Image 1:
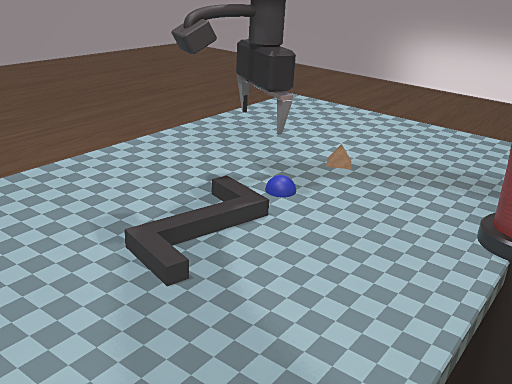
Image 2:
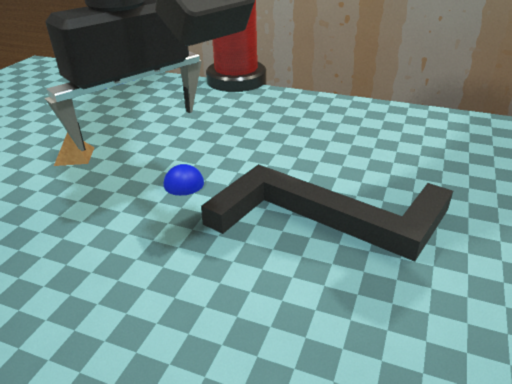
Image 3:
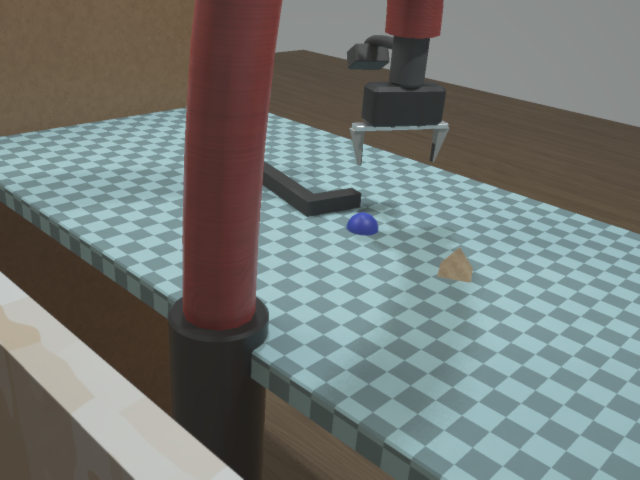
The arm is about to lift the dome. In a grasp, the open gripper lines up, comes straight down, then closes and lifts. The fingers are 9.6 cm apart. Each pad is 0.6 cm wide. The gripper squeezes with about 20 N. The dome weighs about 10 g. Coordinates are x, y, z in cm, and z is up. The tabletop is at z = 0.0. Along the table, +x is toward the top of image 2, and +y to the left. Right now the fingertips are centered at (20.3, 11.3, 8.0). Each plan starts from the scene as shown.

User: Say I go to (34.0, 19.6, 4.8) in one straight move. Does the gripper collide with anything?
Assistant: No.

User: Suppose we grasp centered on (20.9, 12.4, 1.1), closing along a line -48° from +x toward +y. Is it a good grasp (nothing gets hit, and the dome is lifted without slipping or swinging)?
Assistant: No
